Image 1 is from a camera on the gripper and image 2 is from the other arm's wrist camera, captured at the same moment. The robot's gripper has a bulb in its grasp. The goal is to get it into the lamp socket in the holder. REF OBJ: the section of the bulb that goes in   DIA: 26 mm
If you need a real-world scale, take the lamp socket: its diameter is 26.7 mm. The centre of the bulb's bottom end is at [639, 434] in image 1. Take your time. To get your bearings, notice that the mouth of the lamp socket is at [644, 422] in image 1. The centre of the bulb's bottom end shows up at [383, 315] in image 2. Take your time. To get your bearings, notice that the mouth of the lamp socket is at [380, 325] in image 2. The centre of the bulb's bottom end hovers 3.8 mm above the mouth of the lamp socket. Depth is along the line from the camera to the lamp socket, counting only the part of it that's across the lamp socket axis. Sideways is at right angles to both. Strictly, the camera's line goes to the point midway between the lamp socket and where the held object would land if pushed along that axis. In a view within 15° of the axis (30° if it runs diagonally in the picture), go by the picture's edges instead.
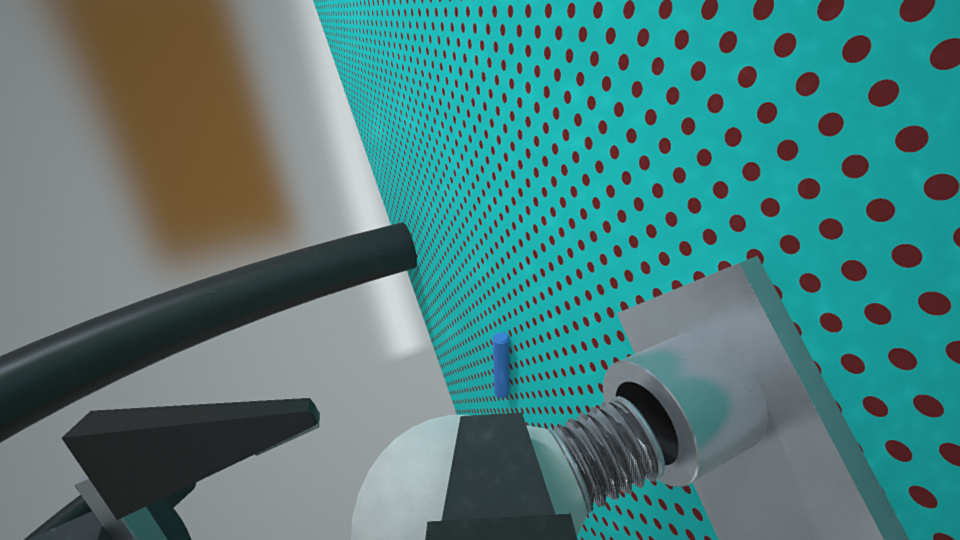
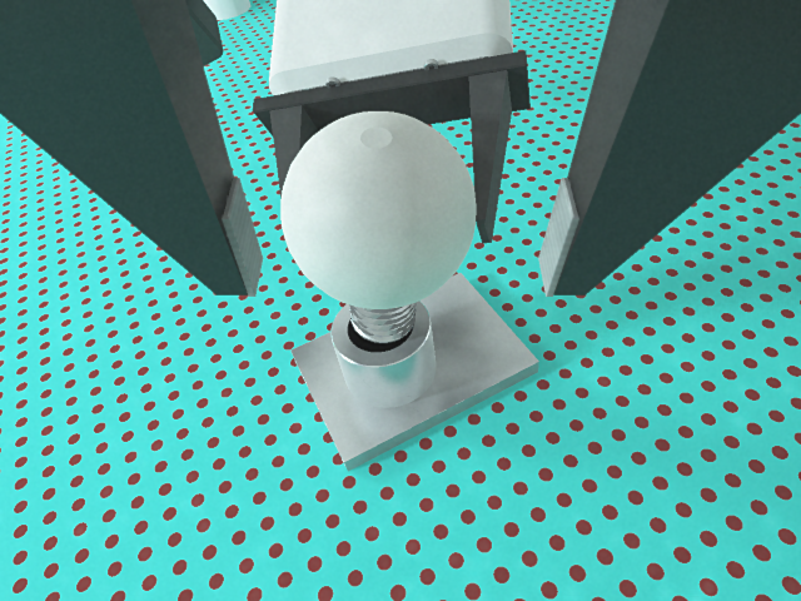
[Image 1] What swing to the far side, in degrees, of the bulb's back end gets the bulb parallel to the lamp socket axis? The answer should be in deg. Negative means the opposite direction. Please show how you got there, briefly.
Leading end at [639, 434]
20 mm back along its center line: [581, 462]
If it were straight, that would be at [586, 461]
The difference has a component of 5.7 px to the far side
At about 1.36 px/mm, that's 5.7 / 1.36 = 4.2 mm
Its back end leans asin(4.2 / 20) = 12° that way, so its leading end points to the near side
Final answer: -12

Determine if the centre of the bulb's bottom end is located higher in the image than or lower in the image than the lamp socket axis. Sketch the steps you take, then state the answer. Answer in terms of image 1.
Leading end at [639, 434], lamp socket at [644, 422]
Gap along the axis ≈ 3.8 mm
Pushed straight in, it lands at [648, 429]
Its miss has a component of 8.3 px toward the bottom of the picture
Scale that way ≈ 3.58 px/mm
Offset = 8.3 / 3.58 = 2.3 mm
Final answer: Lower
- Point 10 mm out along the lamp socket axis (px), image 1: [619, 435]
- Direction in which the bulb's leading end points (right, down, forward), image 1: [0.92, -0.36, 0.16]
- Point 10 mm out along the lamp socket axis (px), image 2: [376, 308]
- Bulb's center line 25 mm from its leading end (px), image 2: [381, 279]
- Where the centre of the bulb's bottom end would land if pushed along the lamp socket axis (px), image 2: [384, 322]

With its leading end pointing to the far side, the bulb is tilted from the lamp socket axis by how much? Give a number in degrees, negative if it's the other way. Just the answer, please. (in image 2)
11

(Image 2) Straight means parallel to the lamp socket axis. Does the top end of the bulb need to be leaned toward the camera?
No
